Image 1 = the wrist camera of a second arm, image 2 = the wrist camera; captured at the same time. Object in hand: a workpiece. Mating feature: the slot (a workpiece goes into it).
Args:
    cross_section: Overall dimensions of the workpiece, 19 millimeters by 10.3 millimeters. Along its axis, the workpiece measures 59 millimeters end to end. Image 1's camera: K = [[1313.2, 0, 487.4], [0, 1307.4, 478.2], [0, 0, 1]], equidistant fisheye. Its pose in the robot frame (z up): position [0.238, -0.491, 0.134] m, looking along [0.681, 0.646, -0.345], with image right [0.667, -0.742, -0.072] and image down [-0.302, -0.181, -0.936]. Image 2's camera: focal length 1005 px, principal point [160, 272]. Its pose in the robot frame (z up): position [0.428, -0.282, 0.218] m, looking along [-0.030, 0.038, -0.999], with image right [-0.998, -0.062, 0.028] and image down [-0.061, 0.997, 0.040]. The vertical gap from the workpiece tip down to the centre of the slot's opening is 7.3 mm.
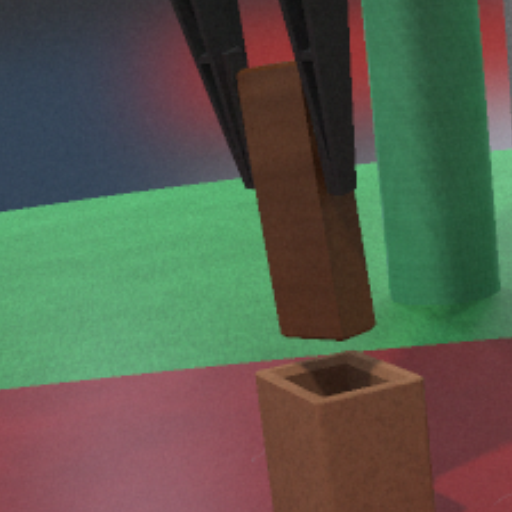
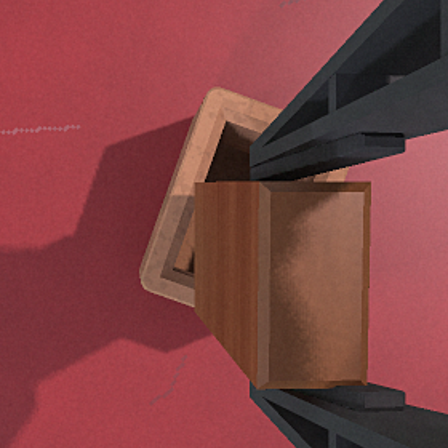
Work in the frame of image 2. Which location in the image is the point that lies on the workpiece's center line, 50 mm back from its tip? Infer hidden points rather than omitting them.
[296, 278]
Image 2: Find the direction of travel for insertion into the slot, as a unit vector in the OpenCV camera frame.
[-0.03, -0.04, 1.00]
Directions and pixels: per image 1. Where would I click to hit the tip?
[328, 333]
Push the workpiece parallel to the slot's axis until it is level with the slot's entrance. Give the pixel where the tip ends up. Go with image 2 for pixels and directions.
[223, 245]
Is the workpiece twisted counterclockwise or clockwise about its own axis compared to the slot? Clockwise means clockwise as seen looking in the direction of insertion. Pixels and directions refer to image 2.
Counterclockwise
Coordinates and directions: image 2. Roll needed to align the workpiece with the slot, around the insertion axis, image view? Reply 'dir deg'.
cw 20
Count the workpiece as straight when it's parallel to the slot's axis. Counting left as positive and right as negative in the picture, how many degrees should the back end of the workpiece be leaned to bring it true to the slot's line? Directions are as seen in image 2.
2°
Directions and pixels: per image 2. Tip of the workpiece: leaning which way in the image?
Left
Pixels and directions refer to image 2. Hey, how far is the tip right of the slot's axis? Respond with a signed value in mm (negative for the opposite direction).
-3.9
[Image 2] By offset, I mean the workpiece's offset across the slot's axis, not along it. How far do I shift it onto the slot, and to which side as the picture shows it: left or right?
3.9 mm to the right
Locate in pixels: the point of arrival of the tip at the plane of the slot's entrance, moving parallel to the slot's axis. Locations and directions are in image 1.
[332, 366]
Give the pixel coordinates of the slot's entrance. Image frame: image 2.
[248, 212]
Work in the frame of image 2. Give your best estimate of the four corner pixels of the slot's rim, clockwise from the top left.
[227, 119], [324, 154], [270, 305], [173, 270]
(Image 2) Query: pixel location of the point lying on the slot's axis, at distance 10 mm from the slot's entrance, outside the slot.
[256, 211]
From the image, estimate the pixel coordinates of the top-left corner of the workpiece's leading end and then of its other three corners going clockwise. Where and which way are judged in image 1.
[287, 337], [315, 327], [370, 330], [343, 341]
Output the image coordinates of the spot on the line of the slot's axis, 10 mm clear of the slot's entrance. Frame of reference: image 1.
[331, 328]
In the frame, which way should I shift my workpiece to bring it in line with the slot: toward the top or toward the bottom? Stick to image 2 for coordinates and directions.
top
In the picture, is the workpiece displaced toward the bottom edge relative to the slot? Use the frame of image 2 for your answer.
Yes
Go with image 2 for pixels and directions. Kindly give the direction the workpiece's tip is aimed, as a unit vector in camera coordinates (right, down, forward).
[-0.07, -0.09, 0.99]
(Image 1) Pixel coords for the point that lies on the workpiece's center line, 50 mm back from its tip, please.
[290, 103]
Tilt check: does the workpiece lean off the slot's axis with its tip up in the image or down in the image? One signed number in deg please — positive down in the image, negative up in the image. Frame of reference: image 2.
-3
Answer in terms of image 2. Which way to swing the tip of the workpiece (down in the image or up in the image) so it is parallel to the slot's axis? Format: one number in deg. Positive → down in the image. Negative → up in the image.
+3
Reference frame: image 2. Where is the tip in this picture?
[228, 246]
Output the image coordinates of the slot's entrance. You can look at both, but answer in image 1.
[336, 374]
